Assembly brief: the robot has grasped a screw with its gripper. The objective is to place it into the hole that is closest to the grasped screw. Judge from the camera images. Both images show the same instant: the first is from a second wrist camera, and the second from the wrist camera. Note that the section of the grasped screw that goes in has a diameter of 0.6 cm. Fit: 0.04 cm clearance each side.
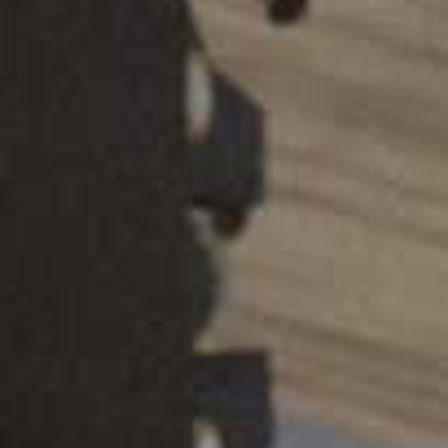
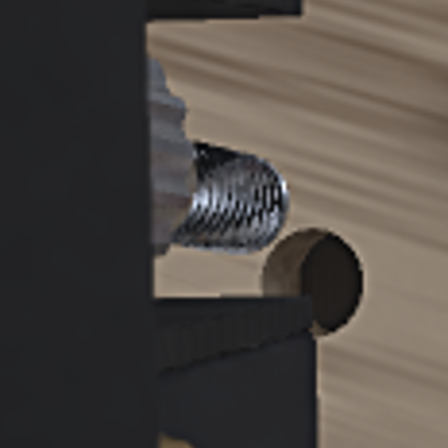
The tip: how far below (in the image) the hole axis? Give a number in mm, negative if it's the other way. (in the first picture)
5
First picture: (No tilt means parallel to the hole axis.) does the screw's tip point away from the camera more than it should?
yes
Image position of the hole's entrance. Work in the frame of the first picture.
(222, 215)
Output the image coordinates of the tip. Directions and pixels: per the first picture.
(202, 256)
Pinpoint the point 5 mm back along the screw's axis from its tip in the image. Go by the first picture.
(192, 261)
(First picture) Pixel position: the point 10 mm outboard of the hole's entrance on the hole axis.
(197, 216)
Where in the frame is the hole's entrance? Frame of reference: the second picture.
(311, 283)
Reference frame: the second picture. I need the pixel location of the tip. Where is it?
(246, 205)
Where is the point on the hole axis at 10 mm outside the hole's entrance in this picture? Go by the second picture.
(241, 284)
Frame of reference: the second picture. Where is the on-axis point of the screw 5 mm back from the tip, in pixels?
(200, 196)
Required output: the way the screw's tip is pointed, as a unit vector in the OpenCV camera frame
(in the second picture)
[0.29, 0.12, 0.95]
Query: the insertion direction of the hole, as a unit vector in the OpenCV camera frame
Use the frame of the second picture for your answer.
[0.21, 0.05, 0.98]
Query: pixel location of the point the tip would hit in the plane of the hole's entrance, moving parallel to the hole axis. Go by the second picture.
(309, 210)
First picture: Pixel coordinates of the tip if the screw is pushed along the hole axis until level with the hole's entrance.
(225, 252)
